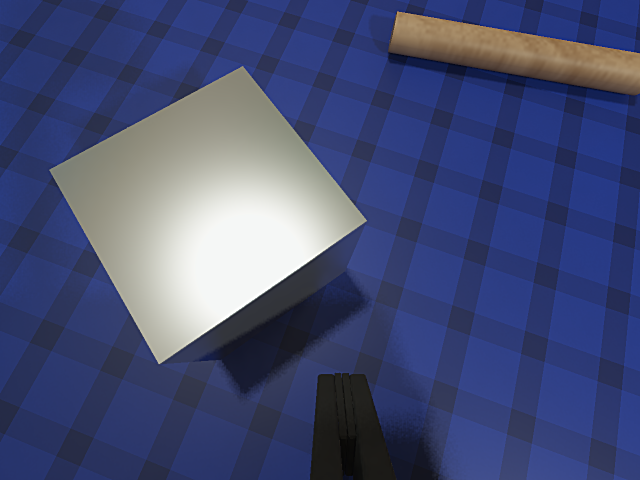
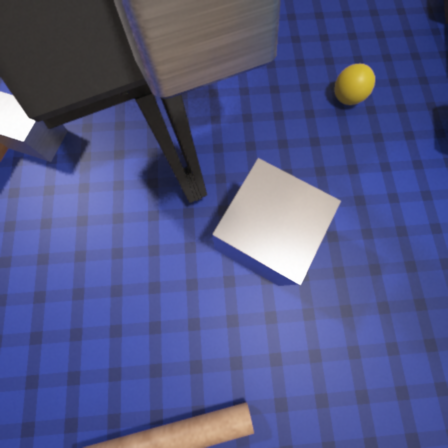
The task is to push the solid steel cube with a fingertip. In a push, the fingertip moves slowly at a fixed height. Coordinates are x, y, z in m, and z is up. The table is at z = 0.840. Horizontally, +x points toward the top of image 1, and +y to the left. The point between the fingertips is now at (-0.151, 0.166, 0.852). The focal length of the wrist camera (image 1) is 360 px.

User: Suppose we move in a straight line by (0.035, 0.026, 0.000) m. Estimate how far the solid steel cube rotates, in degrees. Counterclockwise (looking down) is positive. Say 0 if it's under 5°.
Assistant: 0
